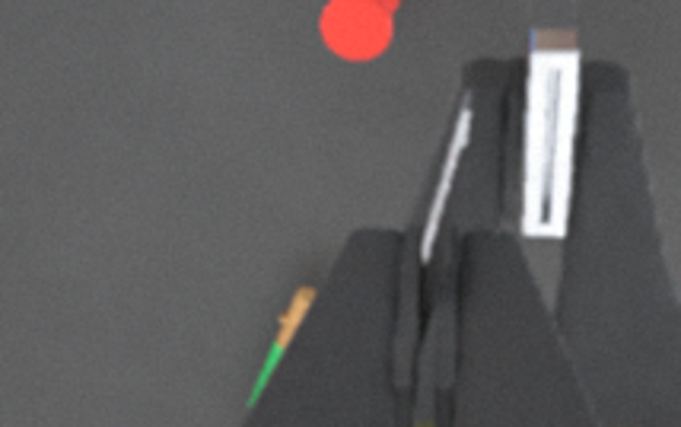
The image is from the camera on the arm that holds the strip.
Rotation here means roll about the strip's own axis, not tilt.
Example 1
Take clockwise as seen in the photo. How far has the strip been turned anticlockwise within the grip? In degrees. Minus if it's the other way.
-13
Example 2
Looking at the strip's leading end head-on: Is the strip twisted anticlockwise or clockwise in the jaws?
Anticlockwise
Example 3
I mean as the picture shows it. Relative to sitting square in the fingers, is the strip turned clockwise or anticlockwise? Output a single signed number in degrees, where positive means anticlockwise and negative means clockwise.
-13
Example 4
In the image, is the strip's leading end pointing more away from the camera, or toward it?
Away
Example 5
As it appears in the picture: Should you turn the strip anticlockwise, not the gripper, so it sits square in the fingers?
Yes
